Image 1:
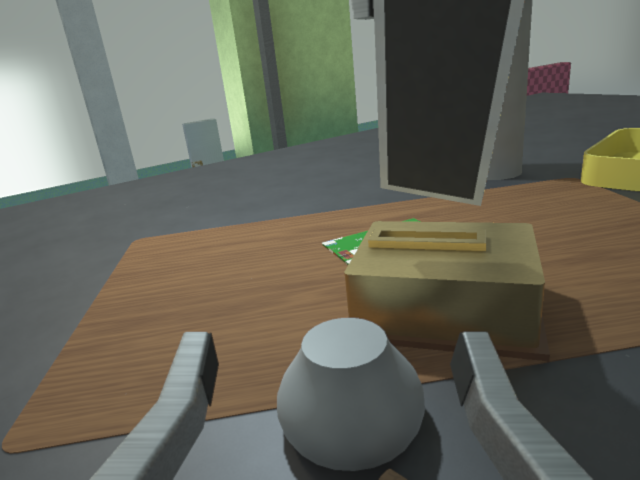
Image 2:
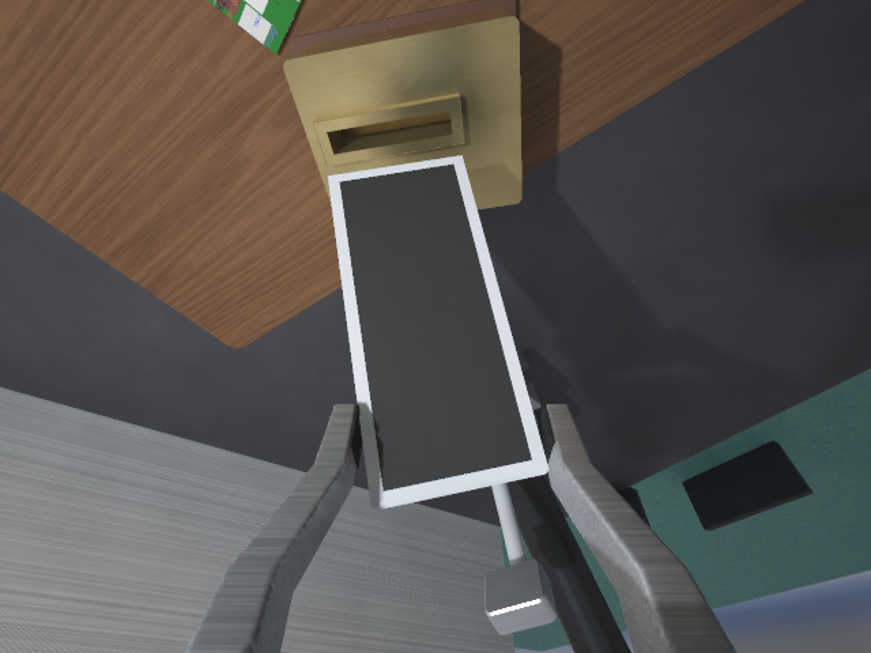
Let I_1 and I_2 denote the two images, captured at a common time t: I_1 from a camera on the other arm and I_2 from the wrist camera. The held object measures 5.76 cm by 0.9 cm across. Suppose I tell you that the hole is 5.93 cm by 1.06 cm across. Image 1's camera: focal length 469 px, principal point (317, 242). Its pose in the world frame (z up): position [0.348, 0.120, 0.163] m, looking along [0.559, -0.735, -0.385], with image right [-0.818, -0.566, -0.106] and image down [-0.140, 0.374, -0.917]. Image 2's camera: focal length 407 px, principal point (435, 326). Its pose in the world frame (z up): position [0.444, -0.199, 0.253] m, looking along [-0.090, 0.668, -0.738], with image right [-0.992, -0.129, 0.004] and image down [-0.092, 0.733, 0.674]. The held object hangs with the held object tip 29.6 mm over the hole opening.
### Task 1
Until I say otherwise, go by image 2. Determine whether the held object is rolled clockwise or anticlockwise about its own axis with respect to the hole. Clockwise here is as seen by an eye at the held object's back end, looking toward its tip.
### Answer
clockwise
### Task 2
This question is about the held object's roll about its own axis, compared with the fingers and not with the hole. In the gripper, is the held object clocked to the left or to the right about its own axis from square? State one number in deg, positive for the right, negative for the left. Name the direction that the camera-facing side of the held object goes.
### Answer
0
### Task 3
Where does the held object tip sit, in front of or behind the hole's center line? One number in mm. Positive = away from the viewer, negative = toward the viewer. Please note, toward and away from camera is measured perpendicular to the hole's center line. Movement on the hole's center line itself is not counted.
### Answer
+4.9
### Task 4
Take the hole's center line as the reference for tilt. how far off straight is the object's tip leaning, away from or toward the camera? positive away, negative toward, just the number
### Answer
-24°
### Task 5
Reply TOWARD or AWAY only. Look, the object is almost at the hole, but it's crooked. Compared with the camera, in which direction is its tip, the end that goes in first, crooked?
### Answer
TOWARD
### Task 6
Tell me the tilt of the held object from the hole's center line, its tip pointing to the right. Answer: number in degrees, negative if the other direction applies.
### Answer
-18
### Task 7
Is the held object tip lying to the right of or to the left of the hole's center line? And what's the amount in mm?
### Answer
6.2 mm right
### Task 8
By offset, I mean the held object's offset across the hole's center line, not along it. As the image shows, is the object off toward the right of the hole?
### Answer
Yes
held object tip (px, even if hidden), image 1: (430, 192)
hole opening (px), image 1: (426, 234)
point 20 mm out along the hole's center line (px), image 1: (426, 204)
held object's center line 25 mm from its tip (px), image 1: (433, 160)
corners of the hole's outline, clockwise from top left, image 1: (381, 230), (477, 232), (476, 239), (378, 236)
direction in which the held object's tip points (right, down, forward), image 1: [0.13, 0.60, 0.79]
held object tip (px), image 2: (396, 170)
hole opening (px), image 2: (389, 133)
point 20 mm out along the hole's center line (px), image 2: (386, 148)
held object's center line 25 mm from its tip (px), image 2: (405, 218)
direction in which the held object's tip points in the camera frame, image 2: [-0.19, -0.92, 0.34]
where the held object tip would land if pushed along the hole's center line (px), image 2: (400, 147)
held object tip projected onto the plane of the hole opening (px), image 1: (431, 239)
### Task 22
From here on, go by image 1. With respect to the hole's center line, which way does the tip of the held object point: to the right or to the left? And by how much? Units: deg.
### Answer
4 degrees left
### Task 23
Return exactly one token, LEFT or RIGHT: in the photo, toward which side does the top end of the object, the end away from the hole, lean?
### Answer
RIGHT
